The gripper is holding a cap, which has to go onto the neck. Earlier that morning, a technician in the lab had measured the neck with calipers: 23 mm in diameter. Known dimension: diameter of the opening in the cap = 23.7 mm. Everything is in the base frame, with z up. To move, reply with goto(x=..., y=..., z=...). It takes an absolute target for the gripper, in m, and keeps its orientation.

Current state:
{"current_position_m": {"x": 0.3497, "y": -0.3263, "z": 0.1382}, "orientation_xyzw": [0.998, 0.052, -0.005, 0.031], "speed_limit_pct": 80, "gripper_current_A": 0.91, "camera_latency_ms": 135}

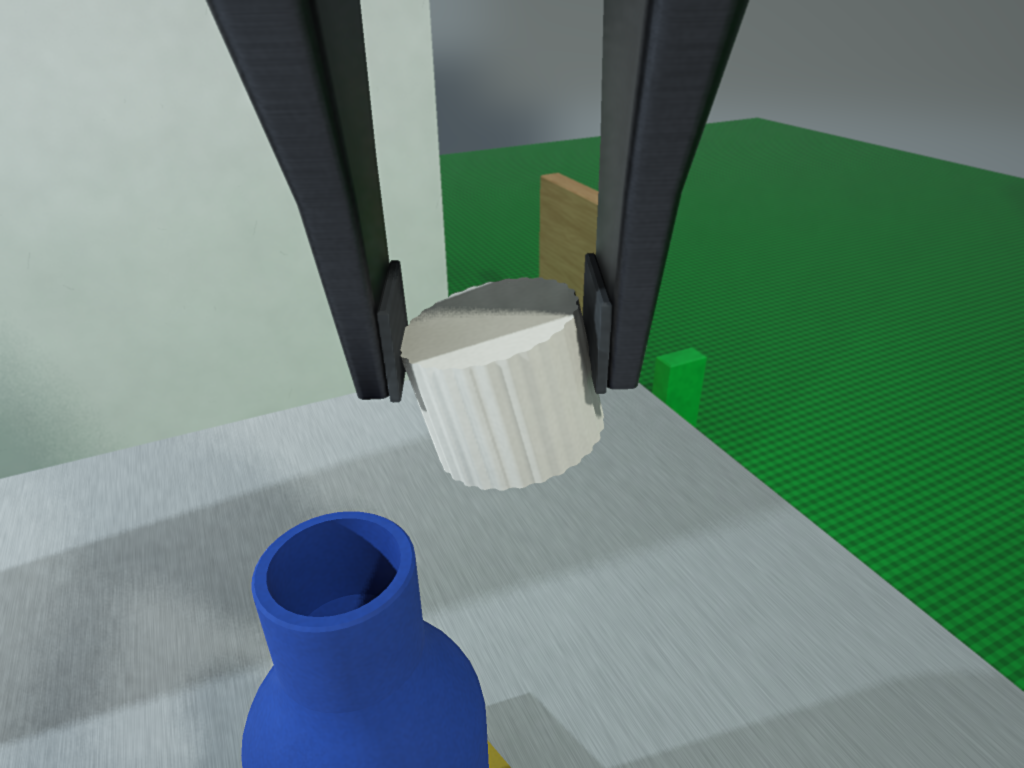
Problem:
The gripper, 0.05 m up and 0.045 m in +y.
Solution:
goto(x=0.3497, y=-0.2813, z=0.1882)
